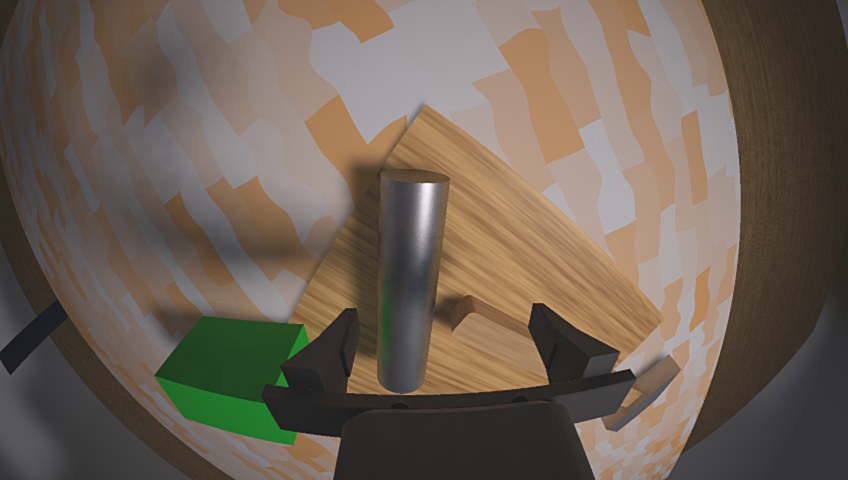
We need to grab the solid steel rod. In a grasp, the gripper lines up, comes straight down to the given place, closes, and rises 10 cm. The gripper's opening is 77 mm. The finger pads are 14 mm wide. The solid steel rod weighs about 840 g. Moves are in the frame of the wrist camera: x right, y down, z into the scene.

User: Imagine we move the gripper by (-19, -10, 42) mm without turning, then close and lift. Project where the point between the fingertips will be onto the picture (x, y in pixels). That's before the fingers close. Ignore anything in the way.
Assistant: (408, 283)

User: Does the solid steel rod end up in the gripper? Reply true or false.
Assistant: true

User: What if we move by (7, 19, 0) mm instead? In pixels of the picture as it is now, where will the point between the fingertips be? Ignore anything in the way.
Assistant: (460, 358)

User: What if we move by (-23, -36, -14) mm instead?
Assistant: (389, 236)
